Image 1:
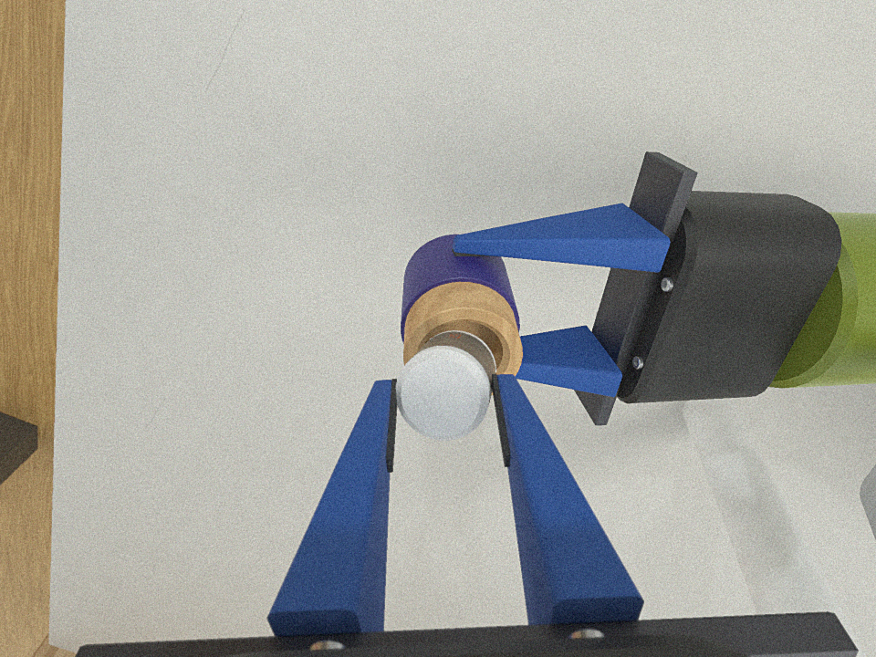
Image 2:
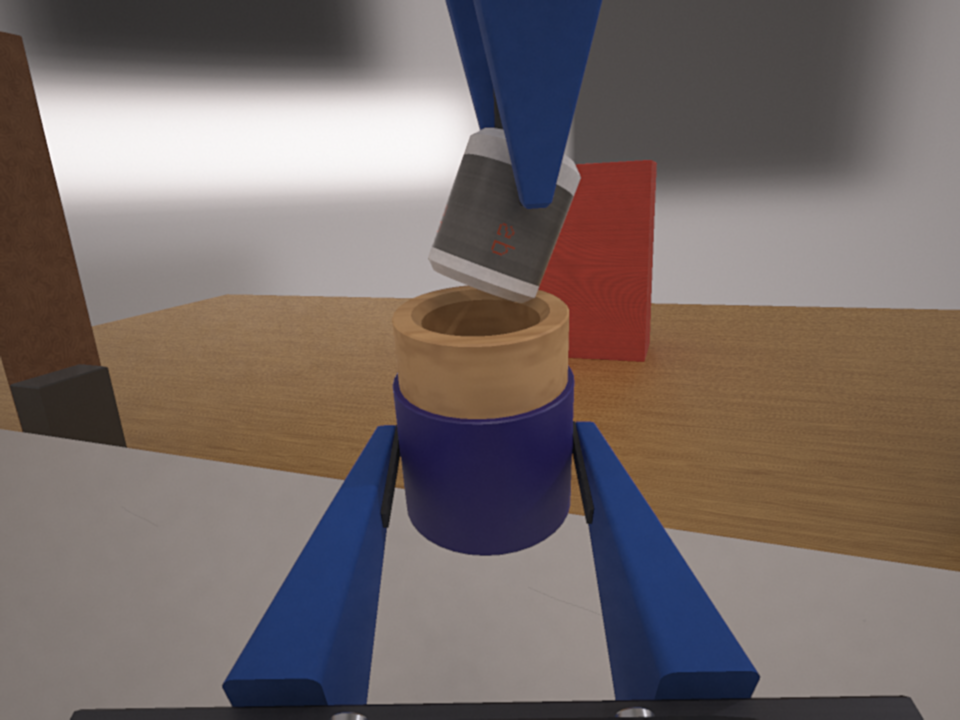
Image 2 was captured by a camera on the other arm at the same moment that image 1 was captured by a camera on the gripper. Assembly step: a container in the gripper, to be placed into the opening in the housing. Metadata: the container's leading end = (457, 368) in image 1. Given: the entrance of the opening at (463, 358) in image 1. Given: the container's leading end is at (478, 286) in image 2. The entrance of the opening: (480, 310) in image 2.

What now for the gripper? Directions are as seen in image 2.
Swing the container's rear end 23° left and 14° towards the camera, pivoting on its leading end. Move the container 2.1 mm towards the camera. Then slide it straight in.

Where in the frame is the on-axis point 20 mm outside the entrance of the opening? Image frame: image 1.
(467, 402)

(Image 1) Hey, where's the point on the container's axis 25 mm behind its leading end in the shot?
(443, 392)

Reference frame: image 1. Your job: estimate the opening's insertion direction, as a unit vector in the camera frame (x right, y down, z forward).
[-0.02, -0.56, 0.83]

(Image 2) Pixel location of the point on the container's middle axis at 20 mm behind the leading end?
(511, 195)

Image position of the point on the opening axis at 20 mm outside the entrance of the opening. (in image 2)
(476, 215)

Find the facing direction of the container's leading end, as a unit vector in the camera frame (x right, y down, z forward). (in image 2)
[-0.34, 0.92, 0.17]

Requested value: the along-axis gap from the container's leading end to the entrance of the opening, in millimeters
4.6 mm

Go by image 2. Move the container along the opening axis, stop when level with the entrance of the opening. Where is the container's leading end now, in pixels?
(479, 306)

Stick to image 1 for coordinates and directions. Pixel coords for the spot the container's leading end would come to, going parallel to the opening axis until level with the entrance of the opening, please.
(456, 358)
